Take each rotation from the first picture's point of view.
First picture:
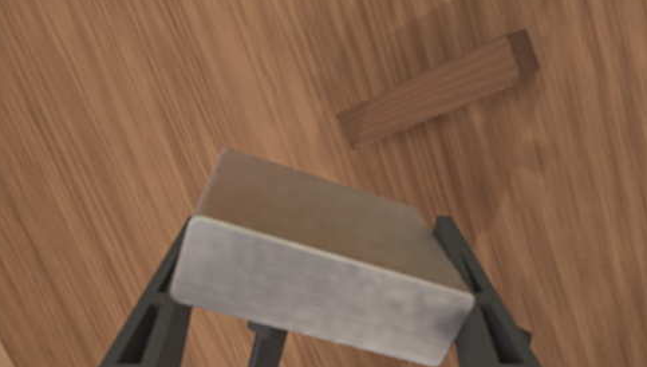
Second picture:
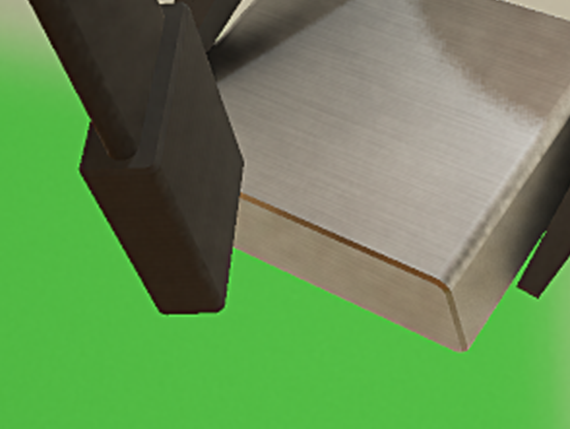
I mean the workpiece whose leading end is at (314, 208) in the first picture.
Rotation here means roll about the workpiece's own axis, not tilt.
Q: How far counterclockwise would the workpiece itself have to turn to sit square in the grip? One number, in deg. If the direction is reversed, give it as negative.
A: 20
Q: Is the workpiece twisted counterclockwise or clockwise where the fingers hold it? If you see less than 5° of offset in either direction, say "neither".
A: Clockwise
